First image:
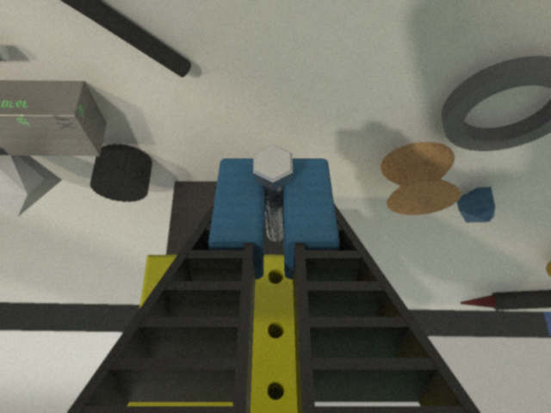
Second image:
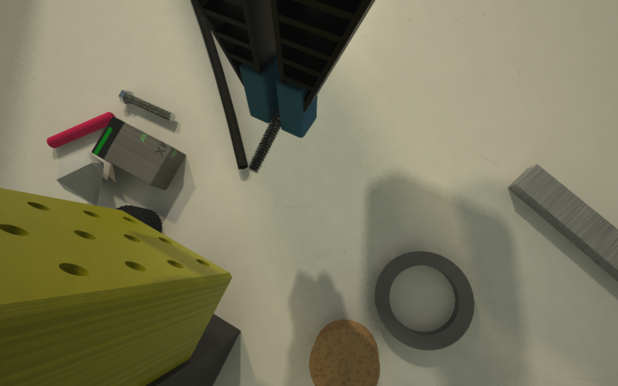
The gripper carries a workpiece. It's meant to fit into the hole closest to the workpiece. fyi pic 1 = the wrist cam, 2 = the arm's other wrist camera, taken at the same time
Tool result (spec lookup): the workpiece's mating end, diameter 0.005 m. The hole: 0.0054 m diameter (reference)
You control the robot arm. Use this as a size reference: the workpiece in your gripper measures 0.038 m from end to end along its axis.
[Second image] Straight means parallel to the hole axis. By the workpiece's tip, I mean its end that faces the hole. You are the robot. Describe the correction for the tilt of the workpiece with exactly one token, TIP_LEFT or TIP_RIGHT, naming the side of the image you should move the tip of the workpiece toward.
TIP_LEFT

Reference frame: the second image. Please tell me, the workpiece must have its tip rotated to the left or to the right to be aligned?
To the left.
